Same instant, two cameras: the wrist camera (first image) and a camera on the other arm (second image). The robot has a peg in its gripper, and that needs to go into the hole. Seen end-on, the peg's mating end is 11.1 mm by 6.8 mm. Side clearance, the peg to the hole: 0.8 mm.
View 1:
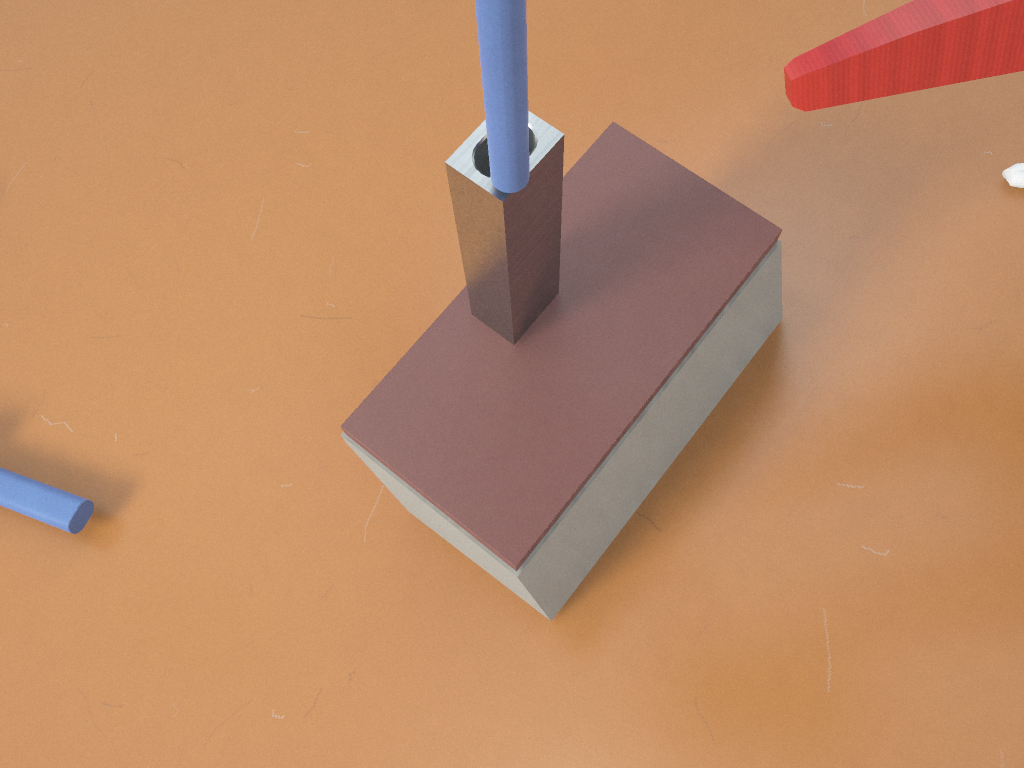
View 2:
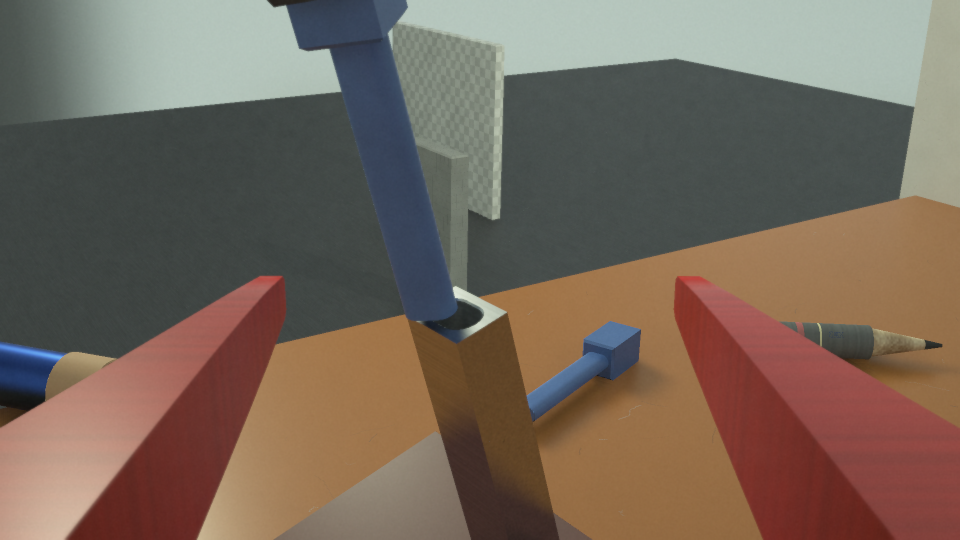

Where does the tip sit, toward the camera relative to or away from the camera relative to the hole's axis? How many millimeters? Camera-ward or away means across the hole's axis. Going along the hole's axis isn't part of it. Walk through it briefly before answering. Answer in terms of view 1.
View 1: tip at (510, 166), hole at (504, 148)
View 2: tip at (431, 311), hole at (456, 313)
Let g be the gap along the axis, d the offset away from view 1's camera, and s the offset to the right in view 1
s ≈ 0.7 mm
In view 1 it looks -3.2 mm out along the axis: 0.56 g + 0.83 d = -3.2
In view 2 it looks 1.6 mm out along the axis: 0.85 g - 0.17 d - 0.5 s = 1.6
Solving: g = 1.3 mm, d = -4.8 mm
=> Toward, 4.8 mm
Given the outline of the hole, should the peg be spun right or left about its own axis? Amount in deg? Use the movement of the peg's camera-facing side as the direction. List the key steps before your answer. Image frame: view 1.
Across its tip, its midline runs from (490, 166) to (529, 166)
Matched to the hole, that would run from (495, 156) to (525, 176)
So it's rolled about 39° right
=> Left, 39°
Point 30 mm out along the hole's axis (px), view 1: (497, 32)
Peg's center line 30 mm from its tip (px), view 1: (503, 50)
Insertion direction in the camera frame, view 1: [0.03, 0.35, 0.94]
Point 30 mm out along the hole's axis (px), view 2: (422, 184)
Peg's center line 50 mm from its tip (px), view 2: (370, 85)
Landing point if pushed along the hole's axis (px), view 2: (433, 317)
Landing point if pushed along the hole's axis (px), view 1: (510, 170)
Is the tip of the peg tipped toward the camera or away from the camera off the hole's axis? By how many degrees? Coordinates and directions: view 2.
0°
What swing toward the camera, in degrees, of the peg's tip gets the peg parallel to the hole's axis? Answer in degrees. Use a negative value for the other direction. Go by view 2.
0
